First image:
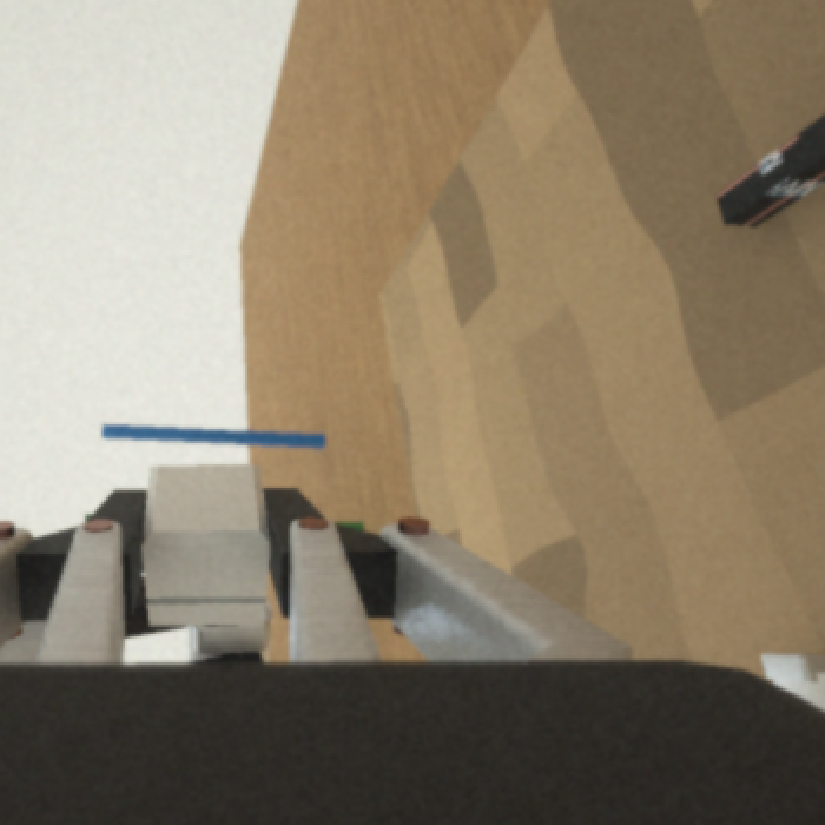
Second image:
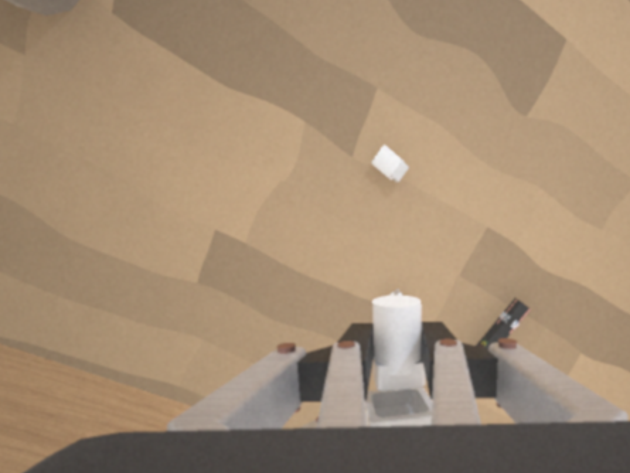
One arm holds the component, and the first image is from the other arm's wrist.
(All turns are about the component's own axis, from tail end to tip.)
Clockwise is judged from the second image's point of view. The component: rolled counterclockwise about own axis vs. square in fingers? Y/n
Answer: yes
